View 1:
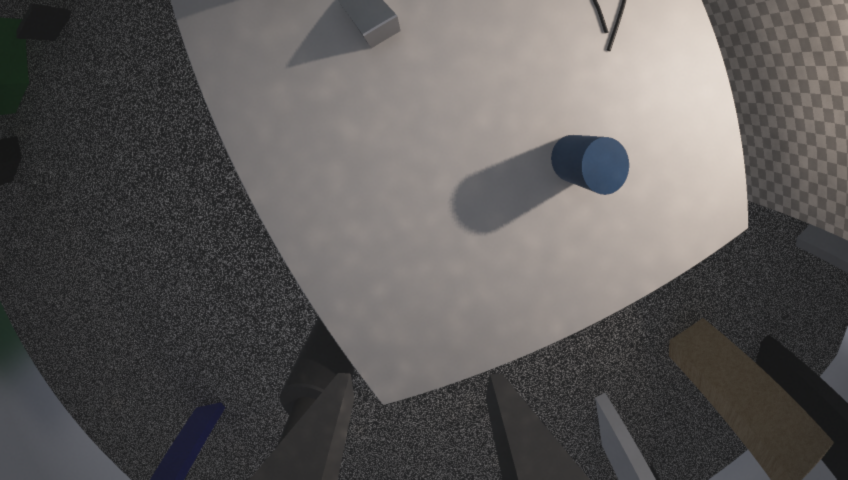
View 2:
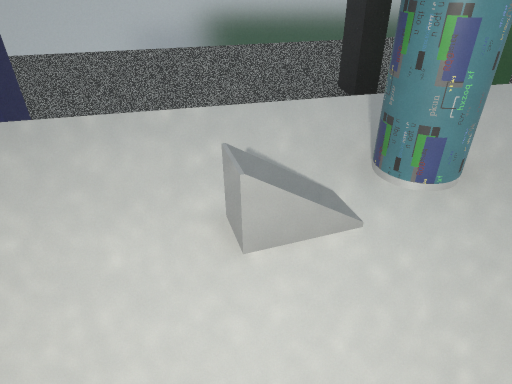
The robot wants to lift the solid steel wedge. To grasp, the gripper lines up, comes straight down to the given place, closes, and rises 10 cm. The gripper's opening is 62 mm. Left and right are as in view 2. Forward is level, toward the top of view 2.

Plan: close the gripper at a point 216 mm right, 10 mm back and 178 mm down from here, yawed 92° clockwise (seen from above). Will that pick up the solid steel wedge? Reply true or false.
false
